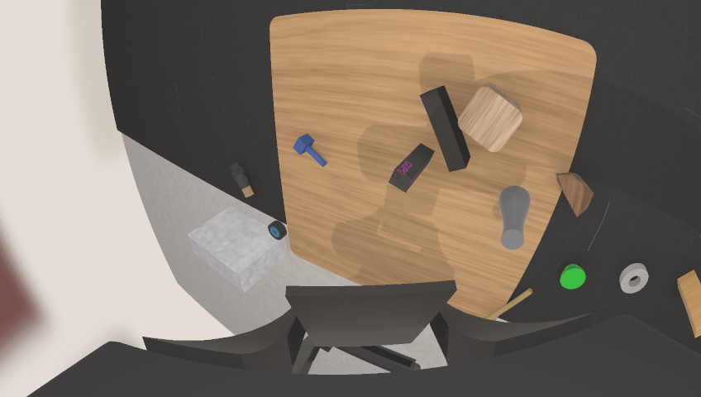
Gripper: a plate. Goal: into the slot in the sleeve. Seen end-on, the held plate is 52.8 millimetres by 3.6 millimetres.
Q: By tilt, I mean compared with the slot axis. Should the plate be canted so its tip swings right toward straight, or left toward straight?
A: Right
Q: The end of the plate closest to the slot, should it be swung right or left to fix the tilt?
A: It should be swung right.
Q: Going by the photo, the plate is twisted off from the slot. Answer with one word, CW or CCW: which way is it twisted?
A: CCW
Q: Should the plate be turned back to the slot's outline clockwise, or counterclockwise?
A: clockwise
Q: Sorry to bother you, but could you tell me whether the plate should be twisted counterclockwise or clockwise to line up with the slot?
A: Clockwise
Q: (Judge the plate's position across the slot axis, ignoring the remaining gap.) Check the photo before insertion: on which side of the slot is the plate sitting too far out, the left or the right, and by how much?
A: The left, 2 mm
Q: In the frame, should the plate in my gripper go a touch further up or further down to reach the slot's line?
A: down
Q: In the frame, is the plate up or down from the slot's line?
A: It's up from the line in the frame.
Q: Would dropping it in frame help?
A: Yes
